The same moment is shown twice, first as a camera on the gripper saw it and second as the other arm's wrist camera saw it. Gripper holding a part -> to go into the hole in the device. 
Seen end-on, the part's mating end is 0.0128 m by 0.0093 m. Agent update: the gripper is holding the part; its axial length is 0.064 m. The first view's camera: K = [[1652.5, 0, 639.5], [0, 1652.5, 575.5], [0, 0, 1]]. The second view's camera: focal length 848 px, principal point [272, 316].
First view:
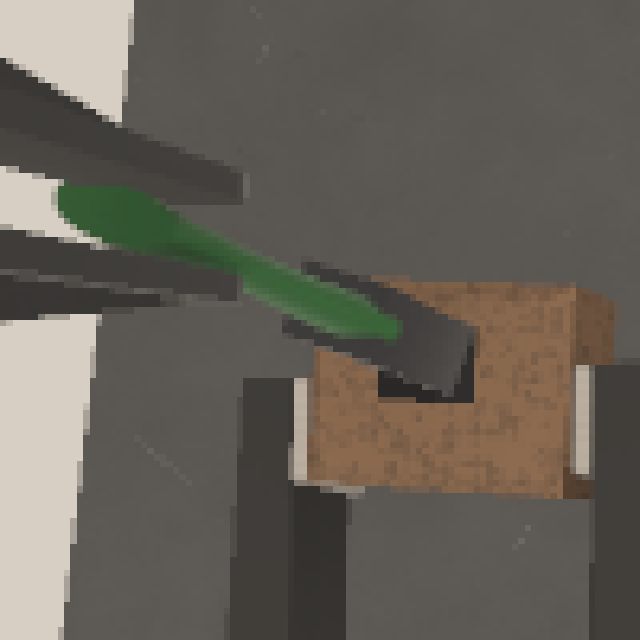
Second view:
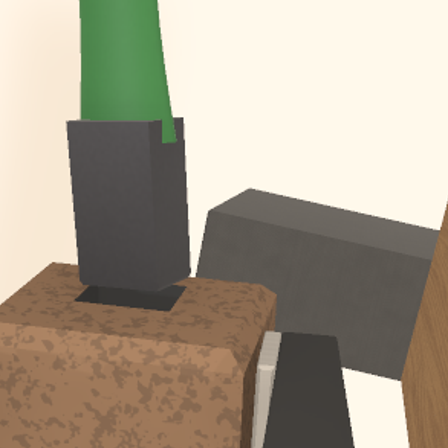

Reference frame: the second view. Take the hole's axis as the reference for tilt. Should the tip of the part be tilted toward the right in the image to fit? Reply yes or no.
no

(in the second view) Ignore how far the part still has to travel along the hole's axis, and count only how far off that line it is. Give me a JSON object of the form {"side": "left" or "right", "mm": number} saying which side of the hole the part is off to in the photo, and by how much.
{"side": "right", "mm": 0.6}

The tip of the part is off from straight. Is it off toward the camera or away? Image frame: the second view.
toward

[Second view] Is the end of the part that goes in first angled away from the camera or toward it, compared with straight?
toward

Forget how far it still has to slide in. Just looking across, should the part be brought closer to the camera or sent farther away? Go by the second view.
closer
